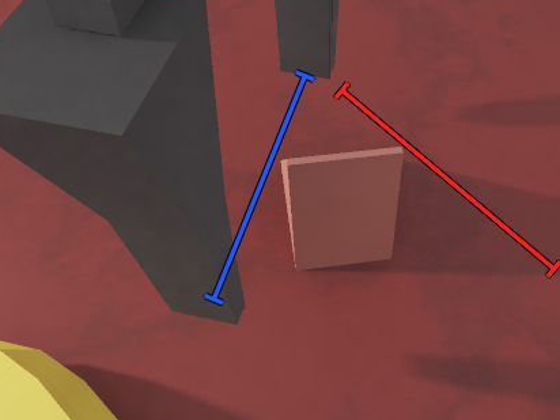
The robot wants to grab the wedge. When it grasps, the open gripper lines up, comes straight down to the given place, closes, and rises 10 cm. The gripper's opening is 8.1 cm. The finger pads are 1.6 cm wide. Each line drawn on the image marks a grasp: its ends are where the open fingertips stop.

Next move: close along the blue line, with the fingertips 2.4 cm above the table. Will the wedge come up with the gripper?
No
